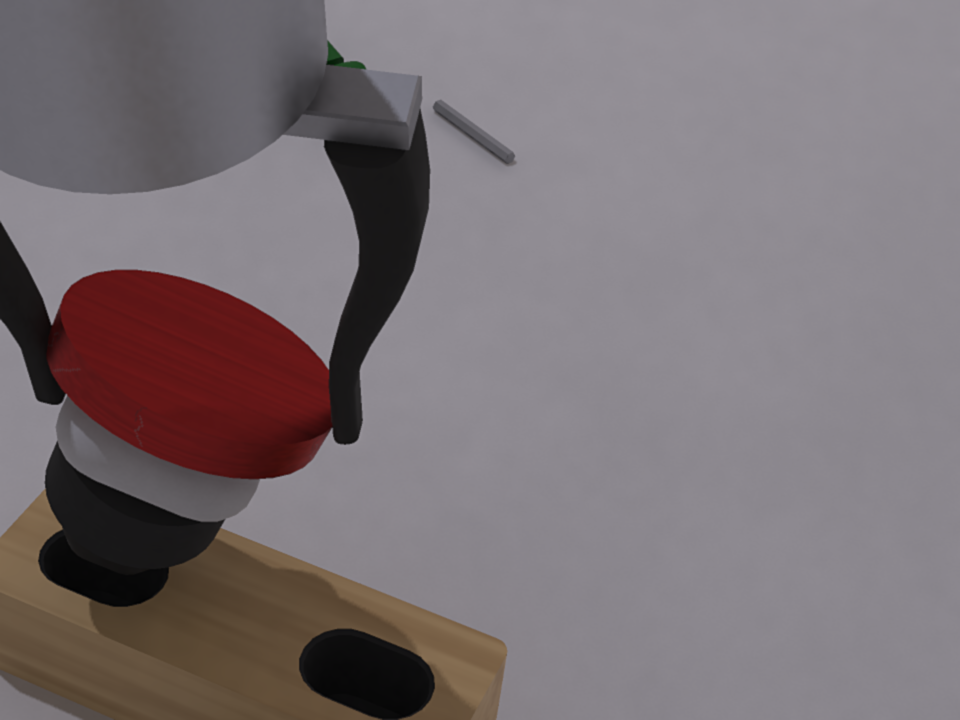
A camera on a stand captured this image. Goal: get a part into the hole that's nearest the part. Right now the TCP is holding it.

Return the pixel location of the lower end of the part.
(109, 546)

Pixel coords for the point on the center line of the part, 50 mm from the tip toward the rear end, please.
(172, 418)

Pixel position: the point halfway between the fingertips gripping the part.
(199, 413)

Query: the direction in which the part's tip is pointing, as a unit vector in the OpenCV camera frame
[-0.41, 0.60, 0.69]

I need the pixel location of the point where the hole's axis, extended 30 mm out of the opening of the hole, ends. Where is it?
(96, 469)

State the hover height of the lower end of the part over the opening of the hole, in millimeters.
3 mm

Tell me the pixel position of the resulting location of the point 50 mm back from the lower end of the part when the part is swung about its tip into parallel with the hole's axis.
(97, 380)

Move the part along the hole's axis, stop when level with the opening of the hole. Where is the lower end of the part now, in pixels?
(109, 557)

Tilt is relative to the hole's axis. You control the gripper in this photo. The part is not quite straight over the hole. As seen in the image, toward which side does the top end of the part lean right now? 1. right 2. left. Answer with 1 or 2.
1

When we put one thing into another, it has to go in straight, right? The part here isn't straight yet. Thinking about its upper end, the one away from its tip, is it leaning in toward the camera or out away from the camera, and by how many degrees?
In toward the camera, 12 degrees.

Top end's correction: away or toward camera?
away

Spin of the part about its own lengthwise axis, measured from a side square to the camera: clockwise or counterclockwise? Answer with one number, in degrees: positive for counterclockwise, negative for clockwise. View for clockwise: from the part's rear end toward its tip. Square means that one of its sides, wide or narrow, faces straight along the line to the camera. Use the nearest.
3

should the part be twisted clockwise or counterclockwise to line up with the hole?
clockwise

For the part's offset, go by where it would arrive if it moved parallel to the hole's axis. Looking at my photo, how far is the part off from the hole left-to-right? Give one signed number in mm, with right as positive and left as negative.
+1 mm

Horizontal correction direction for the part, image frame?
left

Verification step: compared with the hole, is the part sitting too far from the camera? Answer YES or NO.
YES

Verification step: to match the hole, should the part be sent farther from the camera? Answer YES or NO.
NO

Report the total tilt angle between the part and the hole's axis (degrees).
20 degrees
